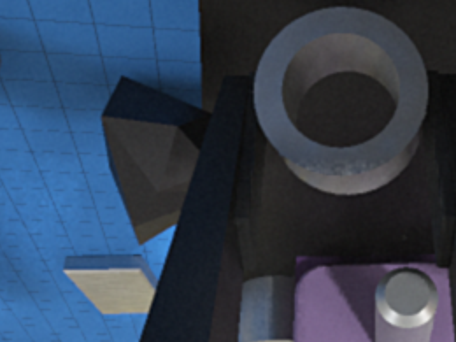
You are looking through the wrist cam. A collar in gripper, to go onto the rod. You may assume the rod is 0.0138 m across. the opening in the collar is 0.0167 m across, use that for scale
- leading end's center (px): (347, 120)
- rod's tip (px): (407, 293)
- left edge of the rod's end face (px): (384, 293)
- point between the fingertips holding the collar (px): (344, 95)
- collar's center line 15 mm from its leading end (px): (342, 97)
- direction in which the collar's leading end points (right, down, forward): [0.03, 0.22, 0.98]
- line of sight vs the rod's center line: 18 degrees
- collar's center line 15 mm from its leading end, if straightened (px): (344, 69)
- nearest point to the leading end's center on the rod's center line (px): (420, 180)
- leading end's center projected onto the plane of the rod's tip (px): (353, 246)
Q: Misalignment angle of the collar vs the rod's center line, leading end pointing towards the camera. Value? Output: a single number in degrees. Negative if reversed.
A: -17
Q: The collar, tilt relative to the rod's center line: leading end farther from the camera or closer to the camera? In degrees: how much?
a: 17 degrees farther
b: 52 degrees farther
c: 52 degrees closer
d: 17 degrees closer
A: a
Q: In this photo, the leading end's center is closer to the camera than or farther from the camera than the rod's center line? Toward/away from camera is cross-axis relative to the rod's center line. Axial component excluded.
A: farther
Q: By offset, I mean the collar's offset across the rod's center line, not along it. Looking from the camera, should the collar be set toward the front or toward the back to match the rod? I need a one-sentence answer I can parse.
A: It should be set toward the front.
